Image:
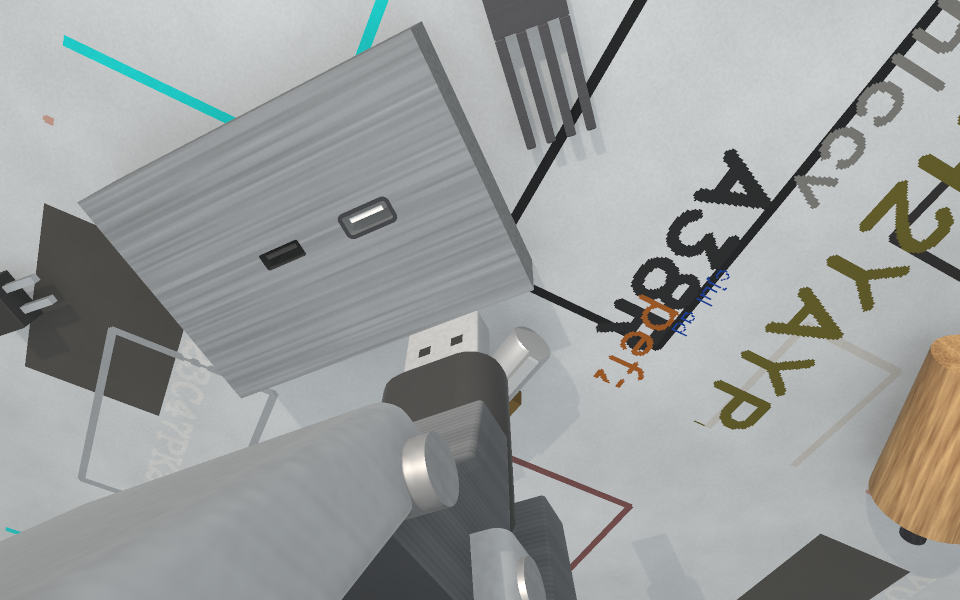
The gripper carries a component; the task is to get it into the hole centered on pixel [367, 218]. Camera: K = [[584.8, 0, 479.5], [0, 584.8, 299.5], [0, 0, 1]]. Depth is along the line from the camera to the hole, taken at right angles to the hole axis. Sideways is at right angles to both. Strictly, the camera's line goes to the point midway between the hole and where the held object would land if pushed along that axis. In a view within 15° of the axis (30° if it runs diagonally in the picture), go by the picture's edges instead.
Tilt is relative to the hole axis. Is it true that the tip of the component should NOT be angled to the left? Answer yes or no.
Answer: yes

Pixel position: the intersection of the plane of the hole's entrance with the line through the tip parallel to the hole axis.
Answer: (472, 192)

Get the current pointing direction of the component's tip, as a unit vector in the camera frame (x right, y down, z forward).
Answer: [0.00, -0.58, 0.81]

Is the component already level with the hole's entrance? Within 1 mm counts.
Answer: no

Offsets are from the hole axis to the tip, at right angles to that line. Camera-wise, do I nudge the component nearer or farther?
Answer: farther

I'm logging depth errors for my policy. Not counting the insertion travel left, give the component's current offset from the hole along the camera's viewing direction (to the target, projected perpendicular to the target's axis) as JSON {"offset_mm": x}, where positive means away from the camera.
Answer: {"offset_mm": -17.1}

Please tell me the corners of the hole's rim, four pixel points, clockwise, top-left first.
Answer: (341, 218), (383, 200), (393, 217), (351, 235)

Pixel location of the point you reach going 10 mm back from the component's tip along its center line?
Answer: (446, 376)

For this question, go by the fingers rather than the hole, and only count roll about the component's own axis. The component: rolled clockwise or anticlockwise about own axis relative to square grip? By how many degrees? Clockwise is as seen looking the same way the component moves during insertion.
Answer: 0.0 deg

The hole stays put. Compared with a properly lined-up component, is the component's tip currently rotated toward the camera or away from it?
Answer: The tip is rotated 3.6° toward the camera.

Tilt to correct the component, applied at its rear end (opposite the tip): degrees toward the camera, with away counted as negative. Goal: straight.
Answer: 3.6°

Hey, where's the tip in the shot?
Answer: (449, 332)

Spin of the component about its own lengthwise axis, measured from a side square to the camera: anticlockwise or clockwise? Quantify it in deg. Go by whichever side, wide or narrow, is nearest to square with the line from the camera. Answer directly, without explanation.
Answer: anticlockwise, 29.8 deg

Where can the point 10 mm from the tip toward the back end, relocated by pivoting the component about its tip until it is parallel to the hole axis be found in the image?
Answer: (442, 371)

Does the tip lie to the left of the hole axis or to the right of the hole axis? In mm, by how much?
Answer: right, 22.5 mm
